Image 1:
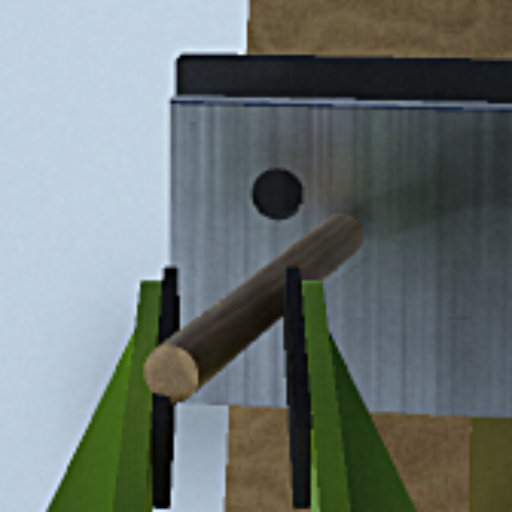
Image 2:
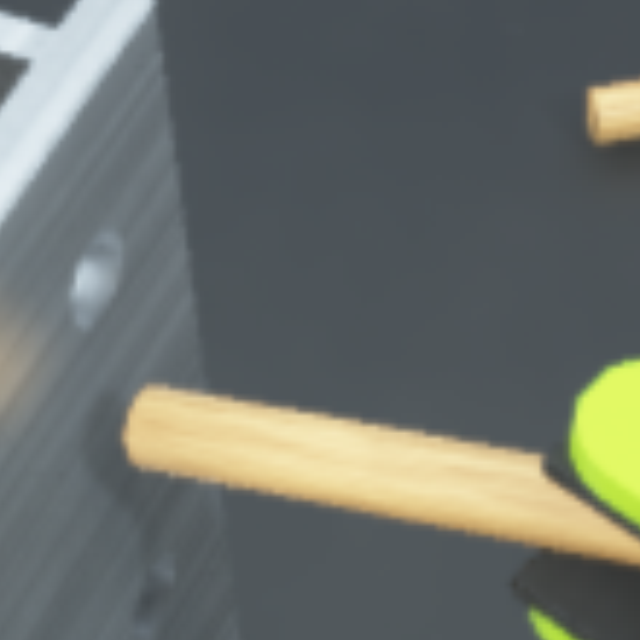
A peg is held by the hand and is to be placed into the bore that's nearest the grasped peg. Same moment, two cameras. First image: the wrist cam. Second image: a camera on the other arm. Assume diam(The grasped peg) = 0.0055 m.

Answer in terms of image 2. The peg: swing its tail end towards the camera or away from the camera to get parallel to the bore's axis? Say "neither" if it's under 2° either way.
Away

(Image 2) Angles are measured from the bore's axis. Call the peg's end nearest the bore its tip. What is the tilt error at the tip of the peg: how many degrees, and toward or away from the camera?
9.5° away from the camera

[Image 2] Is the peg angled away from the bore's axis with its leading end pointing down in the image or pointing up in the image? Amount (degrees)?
7.1° down

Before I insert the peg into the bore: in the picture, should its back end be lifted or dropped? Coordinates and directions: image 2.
Dropped

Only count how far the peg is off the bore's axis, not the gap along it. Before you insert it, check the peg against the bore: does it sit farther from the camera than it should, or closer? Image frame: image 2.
Farther

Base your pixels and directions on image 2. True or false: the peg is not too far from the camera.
False

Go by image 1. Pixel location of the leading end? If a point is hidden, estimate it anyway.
[342, 235]

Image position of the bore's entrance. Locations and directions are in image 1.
[277, 194]

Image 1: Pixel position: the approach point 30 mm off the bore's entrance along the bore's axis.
[247, 253]

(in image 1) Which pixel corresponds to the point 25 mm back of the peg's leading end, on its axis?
[279, 286]

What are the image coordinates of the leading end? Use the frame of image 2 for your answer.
[148, 426]

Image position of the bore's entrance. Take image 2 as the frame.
[98, 278]

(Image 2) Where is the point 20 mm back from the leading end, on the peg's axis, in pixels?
[417, 477]

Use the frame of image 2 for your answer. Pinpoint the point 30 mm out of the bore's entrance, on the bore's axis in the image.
[527, 416]

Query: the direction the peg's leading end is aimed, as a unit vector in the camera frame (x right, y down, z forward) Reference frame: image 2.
[-0.88, -0.20, 0.42]

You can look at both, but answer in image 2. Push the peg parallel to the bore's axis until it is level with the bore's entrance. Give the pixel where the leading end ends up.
[86, 406]

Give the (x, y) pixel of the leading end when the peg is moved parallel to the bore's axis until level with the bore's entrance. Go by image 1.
[345, 226]
